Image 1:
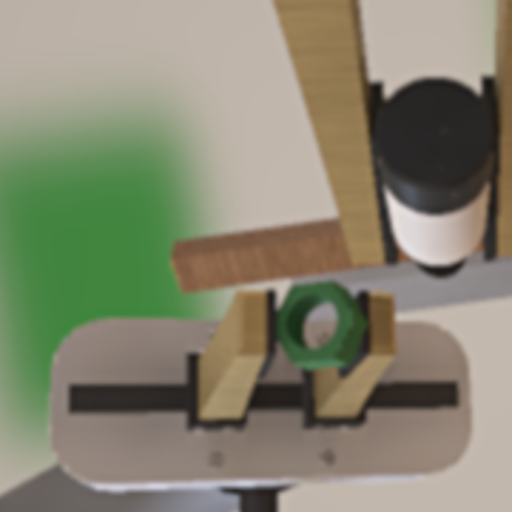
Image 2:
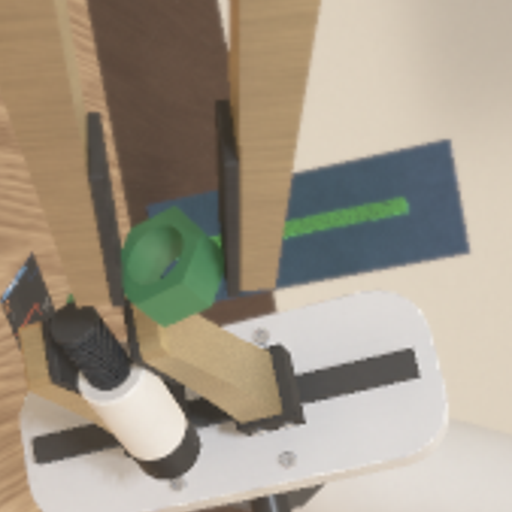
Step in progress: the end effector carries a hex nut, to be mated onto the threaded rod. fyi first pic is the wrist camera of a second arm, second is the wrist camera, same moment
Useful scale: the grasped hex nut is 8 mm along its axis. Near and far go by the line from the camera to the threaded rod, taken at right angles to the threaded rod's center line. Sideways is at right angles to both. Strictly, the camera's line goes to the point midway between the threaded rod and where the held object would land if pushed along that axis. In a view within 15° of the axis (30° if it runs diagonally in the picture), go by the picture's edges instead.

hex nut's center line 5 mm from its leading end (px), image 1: [321, 326]
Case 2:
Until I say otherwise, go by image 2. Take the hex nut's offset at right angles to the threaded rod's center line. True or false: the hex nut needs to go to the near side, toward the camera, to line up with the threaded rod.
False
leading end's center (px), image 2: [184, 279]
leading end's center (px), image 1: [311, 321]
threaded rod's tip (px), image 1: [440, 253]
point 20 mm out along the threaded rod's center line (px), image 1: [441, 280]
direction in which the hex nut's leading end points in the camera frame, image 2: [0.58, 0.43, 0.69]
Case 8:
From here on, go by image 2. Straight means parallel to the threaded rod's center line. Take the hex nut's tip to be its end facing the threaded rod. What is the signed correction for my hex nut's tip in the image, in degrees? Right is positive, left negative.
-14°
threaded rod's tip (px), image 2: [72, 320]
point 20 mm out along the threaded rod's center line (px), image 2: [26, 259]
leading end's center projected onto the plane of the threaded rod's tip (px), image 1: [300, 306]
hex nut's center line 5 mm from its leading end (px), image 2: [167, 265]
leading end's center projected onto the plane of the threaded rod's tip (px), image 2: [208, 324]
